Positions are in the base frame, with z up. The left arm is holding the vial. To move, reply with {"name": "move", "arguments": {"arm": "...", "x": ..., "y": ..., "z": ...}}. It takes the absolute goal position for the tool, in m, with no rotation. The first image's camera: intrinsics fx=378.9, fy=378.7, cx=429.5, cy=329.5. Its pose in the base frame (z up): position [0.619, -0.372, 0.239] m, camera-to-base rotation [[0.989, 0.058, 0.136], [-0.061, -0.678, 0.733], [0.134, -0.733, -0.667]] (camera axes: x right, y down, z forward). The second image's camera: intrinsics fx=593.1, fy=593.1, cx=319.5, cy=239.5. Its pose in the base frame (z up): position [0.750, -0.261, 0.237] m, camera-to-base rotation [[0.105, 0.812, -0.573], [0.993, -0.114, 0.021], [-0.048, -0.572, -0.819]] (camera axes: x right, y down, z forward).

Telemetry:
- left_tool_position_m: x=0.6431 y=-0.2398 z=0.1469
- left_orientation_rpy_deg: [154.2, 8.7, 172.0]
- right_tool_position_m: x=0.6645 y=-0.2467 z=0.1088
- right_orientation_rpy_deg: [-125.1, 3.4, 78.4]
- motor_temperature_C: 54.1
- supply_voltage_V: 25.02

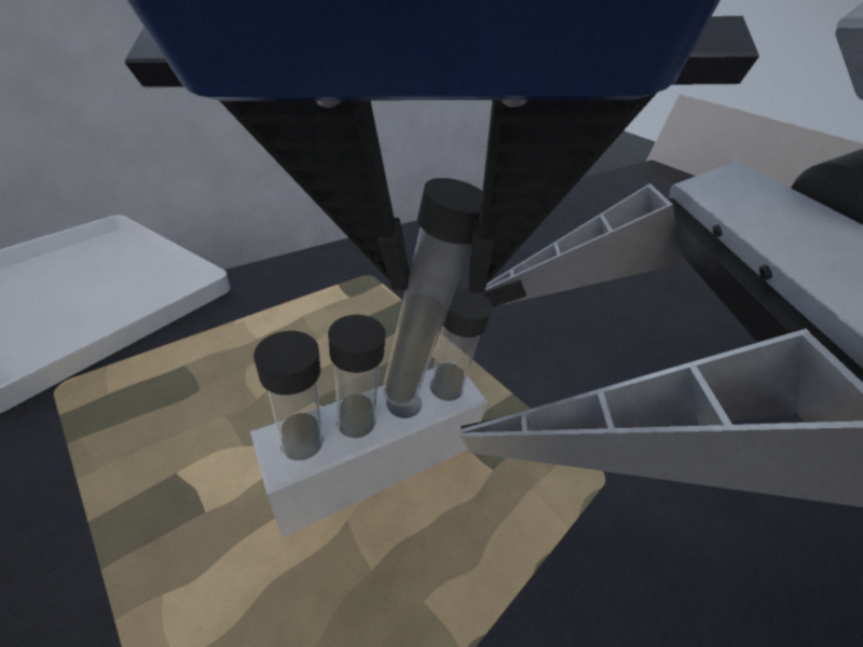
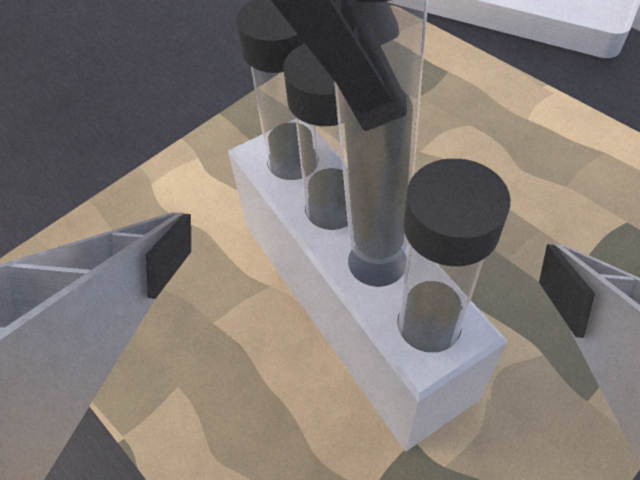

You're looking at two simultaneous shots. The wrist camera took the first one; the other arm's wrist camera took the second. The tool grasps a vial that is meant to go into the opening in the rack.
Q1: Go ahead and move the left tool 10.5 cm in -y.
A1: {"name": "move", "arguments": {"arm": "left", "x": 0.6431, "y": -0.3448, "z": 0.1469}}
